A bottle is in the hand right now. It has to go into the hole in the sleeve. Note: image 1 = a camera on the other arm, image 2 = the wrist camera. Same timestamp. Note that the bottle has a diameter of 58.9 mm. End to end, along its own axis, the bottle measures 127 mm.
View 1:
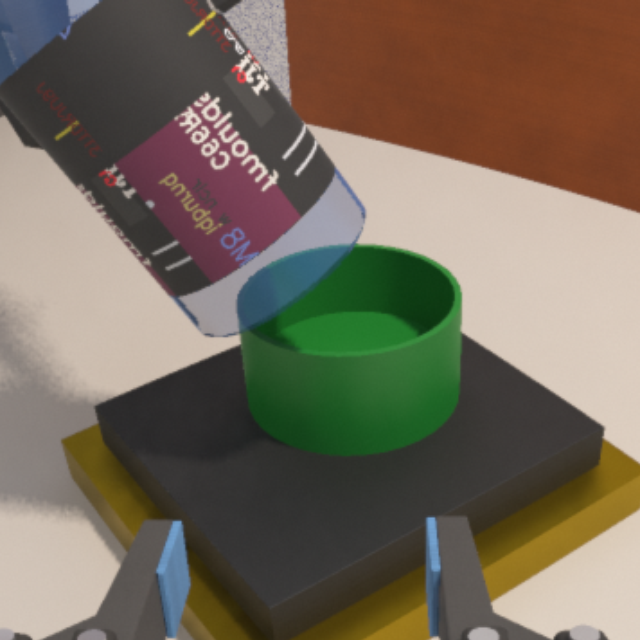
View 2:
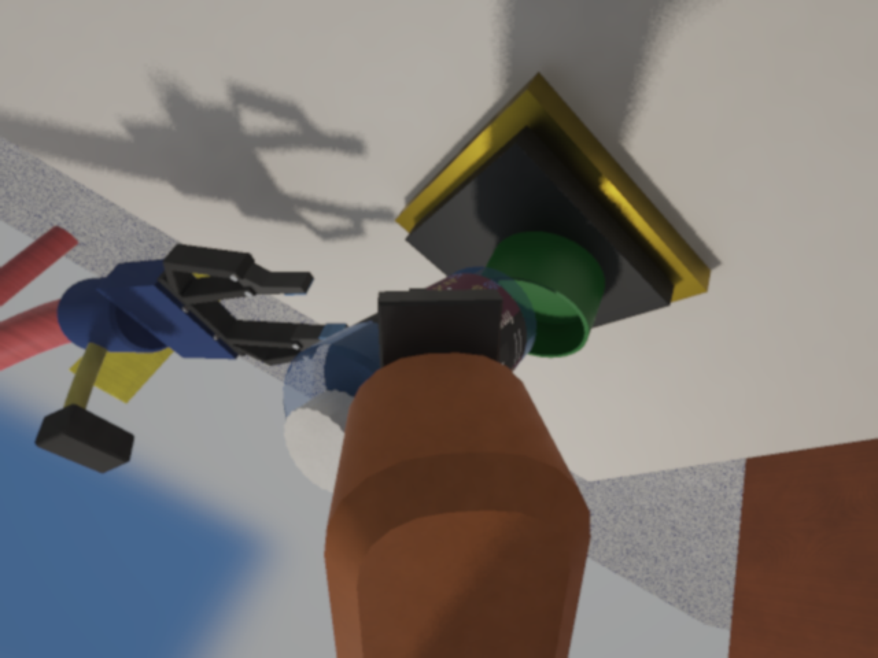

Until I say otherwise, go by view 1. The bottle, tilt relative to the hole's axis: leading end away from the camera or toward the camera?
toward
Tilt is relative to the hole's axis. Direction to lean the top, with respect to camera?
Toward the camera.
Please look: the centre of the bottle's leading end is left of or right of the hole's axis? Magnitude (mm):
left, 18.7 mm
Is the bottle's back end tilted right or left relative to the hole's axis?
left
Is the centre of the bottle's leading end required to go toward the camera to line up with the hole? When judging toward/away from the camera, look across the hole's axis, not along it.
no
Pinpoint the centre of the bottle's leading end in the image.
(283, 271)
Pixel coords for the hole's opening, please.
(348, 294)
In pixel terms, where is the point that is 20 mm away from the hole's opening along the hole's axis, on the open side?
(346, 236)
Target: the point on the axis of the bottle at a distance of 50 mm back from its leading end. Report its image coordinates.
(176, 135)
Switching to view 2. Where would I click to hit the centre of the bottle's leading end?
(483, 319)
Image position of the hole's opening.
(526, 320)
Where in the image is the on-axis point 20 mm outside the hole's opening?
(514, 348)
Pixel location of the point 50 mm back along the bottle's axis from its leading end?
(439, 355)
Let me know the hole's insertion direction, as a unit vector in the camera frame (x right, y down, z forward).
[0.42, -0.76, 0.49]
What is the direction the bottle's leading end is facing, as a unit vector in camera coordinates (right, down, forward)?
[0.47, -0.33, 0.82]
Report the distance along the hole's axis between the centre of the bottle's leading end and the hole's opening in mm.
17.2 mm
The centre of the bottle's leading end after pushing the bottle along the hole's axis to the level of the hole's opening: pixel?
(495, 296)
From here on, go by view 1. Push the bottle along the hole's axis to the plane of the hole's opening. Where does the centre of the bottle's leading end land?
(288, 322)
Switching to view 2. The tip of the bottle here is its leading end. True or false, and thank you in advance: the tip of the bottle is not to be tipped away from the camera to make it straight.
True
